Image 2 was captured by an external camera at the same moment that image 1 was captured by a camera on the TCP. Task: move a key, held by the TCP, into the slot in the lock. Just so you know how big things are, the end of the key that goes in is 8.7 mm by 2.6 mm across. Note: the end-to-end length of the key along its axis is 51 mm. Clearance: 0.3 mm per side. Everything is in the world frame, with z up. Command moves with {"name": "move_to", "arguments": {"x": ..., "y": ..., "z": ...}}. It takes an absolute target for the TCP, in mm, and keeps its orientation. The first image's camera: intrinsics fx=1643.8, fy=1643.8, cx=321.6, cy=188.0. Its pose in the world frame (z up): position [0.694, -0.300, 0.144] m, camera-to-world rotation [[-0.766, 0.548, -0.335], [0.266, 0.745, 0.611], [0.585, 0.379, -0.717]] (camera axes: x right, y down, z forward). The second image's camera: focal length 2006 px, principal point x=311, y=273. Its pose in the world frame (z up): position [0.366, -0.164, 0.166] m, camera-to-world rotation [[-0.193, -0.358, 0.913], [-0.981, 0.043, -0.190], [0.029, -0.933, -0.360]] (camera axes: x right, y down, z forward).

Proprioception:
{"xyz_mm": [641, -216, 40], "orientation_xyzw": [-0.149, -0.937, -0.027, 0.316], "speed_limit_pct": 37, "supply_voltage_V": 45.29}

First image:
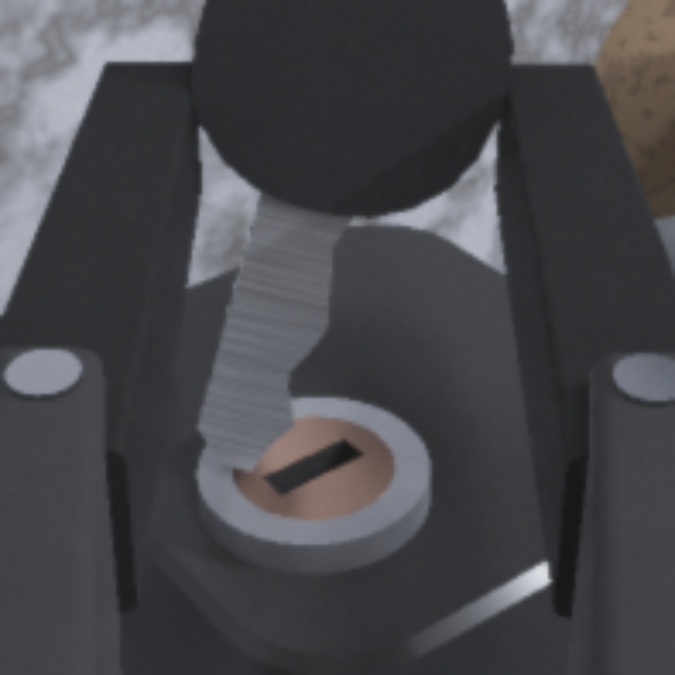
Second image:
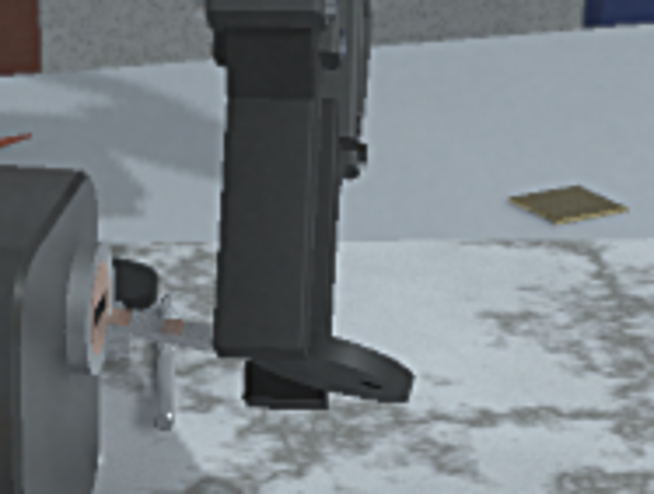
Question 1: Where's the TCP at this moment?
[641, -216, 40]
